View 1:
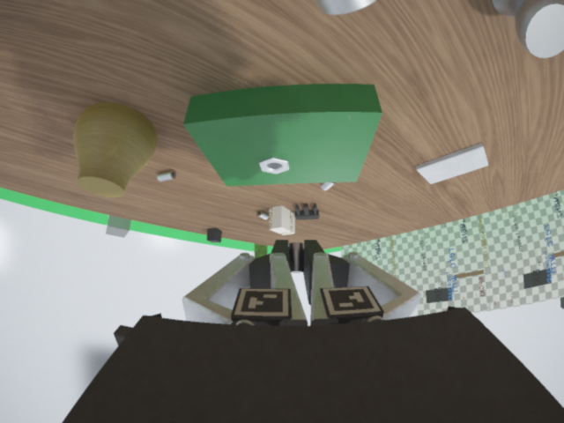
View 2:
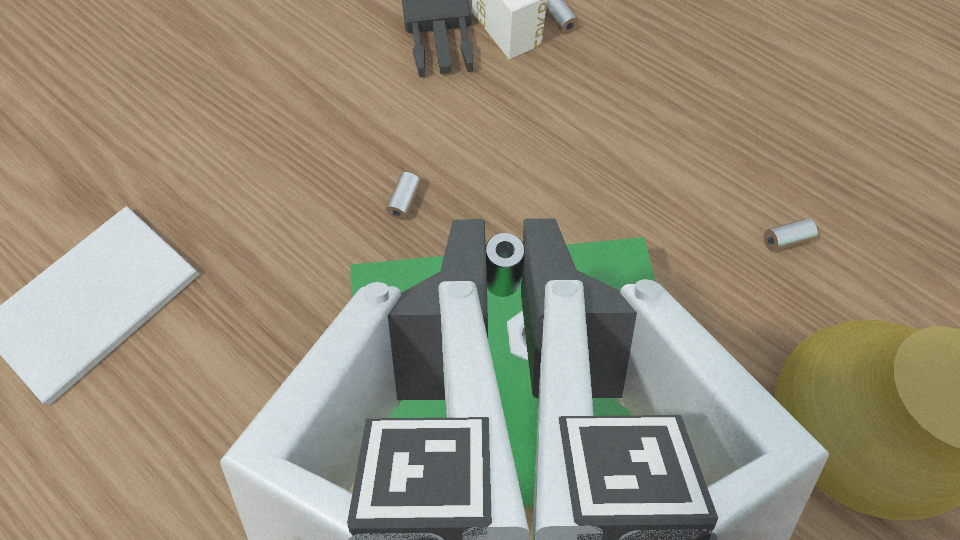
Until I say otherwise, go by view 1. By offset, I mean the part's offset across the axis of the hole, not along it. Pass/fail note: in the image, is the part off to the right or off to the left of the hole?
Off to the right
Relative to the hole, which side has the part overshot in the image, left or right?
Right
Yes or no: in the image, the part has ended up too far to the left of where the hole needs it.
No
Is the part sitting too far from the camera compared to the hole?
No
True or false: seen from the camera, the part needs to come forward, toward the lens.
False
